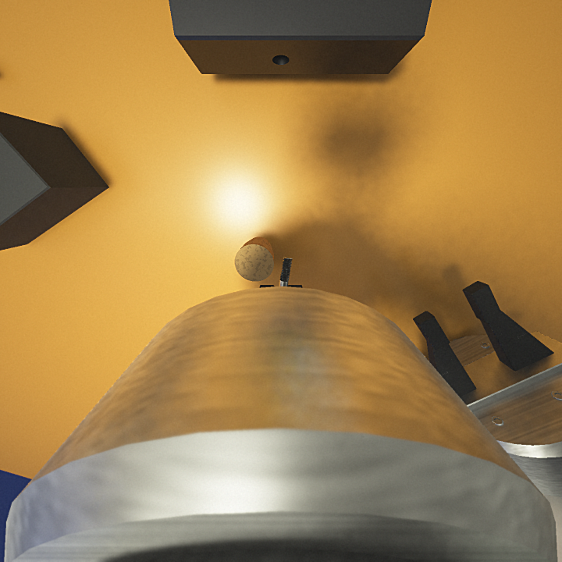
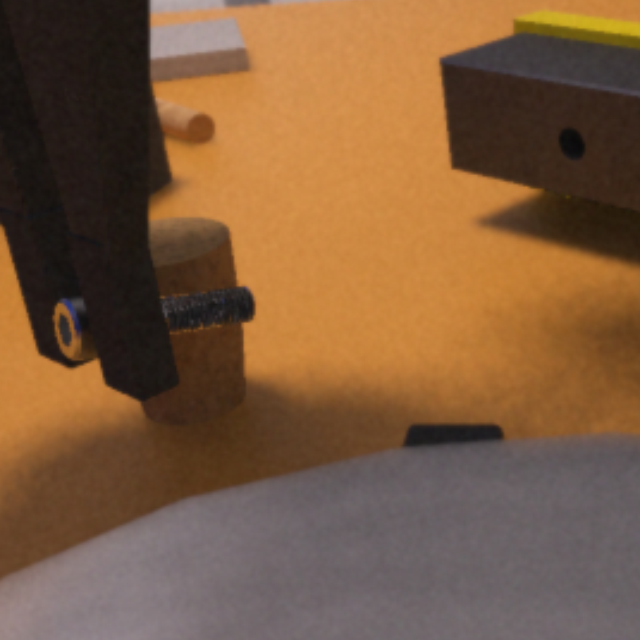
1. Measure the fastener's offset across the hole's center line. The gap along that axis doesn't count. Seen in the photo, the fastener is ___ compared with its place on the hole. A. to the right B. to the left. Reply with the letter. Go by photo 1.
A
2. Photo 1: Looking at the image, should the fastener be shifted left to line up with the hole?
Yes
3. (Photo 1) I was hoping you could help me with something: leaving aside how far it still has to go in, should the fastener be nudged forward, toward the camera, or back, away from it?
forward
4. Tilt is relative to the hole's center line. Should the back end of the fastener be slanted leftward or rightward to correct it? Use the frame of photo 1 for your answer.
It should be slanted rightward.
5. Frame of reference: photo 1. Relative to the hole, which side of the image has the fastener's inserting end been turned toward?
Right
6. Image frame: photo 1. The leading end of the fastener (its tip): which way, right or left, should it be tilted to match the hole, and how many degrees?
Left, 9°
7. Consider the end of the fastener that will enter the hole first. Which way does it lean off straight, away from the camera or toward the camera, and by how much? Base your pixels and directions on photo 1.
Away from the camera, 11°
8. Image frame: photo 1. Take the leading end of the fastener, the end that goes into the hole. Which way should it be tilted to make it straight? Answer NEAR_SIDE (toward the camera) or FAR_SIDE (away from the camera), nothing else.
NEAR_SIDE
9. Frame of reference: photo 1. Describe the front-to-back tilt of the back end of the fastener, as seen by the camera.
Leaning toward the camera
